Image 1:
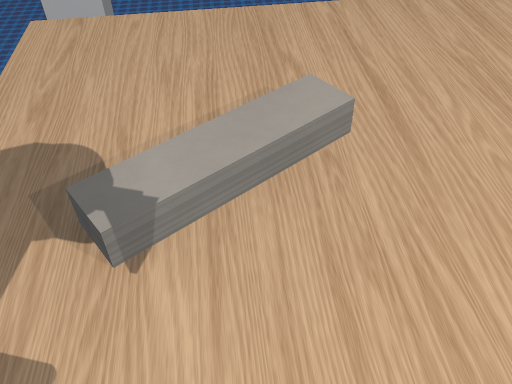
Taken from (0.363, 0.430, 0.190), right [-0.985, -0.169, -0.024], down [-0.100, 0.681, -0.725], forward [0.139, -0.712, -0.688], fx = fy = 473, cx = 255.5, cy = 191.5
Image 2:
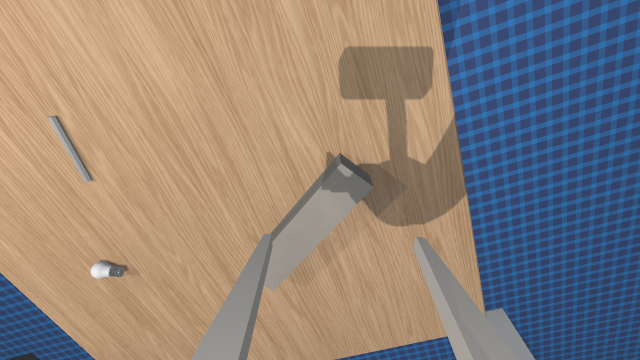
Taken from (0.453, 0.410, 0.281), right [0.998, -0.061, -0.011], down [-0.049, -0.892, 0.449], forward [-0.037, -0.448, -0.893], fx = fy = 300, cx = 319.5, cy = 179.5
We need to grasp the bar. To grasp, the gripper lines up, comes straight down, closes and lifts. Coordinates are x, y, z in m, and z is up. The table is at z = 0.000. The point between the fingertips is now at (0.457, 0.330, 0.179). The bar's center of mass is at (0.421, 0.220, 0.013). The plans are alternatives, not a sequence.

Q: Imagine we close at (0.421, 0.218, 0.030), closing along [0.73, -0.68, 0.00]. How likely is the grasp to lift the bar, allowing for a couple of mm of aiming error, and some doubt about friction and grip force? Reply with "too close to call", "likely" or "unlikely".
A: unlikely

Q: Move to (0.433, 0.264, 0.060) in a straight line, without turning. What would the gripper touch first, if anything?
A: Nothing

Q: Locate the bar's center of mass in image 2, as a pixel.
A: (303, 227)
